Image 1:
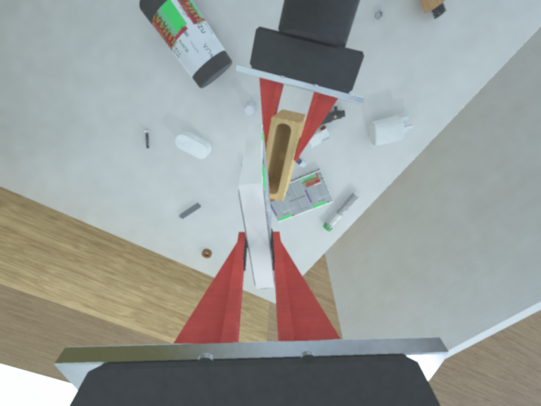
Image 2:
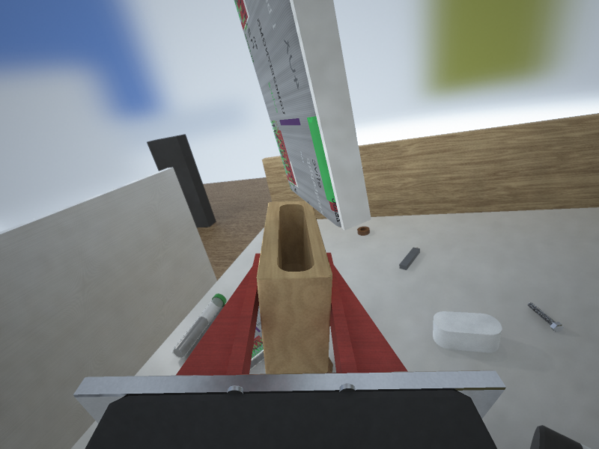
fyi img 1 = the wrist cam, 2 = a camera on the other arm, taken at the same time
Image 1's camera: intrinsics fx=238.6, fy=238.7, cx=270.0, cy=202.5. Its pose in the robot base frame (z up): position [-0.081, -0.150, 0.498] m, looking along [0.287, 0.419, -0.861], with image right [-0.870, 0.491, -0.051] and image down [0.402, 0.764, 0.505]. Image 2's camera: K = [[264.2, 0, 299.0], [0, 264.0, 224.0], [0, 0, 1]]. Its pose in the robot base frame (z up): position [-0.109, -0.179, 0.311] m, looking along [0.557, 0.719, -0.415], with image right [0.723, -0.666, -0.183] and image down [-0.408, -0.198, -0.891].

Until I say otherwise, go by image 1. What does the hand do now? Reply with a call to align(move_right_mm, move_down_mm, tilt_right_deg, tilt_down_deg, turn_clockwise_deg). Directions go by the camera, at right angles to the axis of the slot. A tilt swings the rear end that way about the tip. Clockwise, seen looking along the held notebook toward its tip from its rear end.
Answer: align(15.1, 1.9, -14, -2, 15)
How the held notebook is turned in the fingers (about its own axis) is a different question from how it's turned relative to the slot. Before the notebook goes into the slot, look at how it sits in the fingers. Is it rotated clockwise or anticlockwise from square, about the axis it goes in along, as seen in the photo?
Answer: It's rotated anticlockwise from square.
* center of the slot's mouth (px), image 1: (277, 161)
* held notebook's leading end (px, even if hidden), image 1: (260, 163)
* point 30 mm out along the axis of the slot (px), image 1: (271, 171)
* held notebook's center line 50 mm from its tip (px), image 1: (259, 185)
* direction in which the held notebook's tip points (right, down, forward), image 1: [-0.03, -0.52, 0.86]
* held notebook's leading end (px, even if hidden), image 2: (320, 199)
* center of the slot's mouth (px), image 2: (293, 229)
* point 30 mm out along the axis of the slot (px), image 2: (292, 176)
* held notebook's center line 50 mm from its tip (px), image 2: (295, 100)
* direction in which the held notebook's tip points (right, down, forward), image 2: [0.26, 0.87, 0.41]
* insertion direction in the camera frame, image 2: [0.01, 0.91, 0.41]
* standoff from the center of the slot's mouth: 16.5 mm
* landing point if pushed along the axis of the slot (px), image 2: (320, 227)
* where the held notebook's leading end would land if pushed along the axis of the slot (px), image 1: (263, 159)
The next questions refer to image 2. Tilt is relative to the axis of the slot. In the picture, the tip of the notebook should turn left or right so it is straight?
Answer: left
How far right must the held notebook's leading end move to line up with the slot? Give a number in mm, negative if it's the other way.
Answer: -15.1
